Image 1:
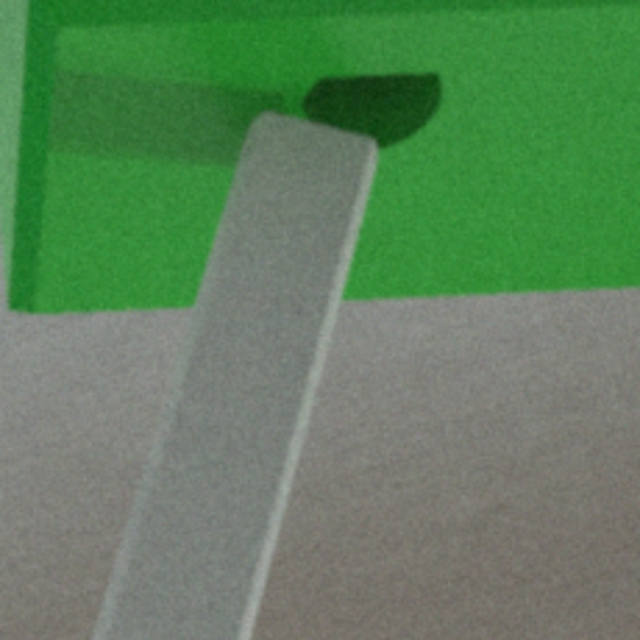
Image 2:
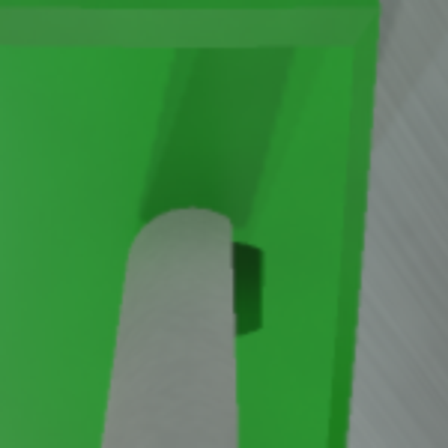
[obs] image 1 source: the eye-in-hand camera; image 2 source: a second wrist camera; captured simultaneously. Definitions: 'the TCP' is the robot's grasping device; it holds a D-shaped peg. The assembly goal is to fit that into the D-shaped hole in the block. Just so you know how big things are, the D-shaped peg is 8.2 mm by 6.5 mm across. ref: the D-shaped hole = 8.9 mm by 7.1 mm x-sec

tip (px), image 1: [311, 150]
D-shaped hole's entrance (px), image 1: [370, 105]
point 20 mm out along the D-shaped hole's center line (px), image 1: [424, 375]
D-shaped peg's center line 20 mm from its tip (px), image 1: [236, 409]
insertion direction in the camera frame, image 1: [-0.06, -0.90, 0.43]
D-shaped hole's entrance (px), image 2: [222, 290]
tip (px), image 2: [191, 267]
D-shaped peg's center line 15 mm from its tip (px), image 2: [188, 361]
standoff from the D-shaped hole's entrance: 1.6 mm
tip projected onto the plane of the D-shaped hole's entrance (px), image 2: [192, 251]
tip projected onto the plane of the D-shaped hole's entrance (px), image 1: [307, 130]
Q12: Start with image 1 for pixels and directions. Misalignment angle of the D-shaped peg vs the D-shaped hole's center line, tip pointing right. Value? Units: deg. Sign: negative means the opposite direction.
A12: 20
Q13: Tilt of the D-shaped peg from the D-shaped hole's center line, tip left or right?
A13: right
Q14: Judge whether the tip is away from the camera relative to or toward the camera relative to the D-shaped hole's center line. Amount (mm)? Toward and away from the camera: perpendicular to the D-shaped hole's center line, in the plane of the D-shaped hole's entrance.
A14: 0.8 mm away
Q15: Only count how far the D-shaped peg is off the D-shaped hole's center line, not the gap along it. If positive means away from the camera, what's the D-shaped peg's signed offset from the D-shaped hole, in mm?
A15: +0.8 mm
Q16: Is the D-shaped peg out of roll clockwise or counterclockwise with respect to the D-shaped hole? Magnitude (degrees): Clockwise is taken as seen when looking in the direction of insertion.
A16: 1° clockwise
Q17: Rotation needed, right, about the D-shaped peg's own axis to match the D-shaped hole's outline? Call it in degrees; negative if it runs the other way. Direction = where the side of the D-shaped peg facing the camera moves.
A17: -1
